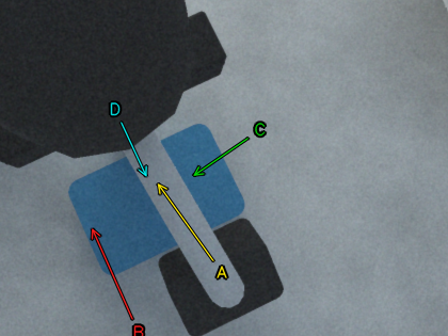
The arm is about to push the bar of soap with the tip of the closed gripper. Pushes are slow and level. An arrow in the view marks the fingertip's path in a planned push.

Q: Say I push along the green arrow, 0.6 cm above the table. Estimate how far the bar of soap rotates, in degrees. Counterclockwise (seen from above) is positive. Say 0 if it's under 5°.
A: 0

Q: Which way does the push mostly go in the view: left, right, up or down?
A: left
